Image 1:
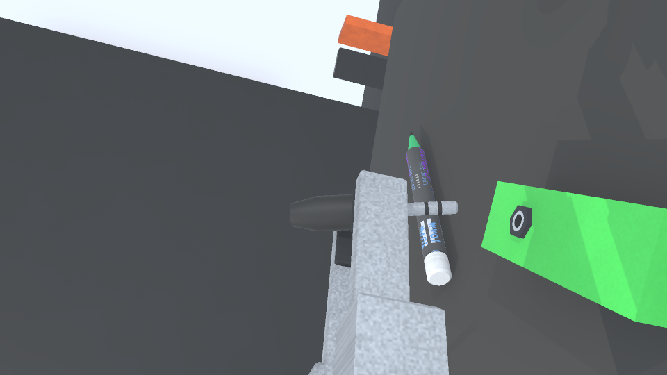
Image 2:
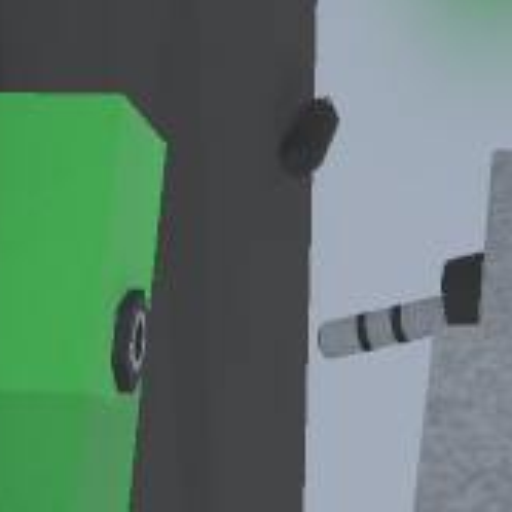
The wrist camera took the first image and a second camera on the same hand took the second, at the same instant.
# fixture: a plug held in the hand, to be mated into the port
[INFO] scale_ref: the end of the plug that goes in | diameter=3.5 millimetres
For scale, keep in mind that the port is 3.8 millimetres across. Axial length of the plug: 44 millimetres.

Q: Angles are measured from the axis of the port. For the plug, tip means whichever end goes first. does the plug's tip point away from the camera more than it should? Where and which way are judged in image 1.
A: no

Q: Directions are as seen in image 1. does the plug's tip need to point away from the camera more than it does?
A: yes

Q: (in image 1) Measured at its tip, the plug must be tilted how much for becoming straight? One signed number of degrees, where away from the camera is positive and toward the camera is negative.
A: +12°

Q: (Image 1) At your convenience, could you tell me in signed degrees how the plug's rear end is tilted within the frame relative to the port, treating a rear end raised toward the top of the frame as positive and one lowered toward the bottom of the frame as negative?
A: -16°

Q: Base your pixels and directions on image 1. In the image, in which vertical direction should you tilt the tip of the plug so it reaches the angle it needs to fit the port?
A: Down
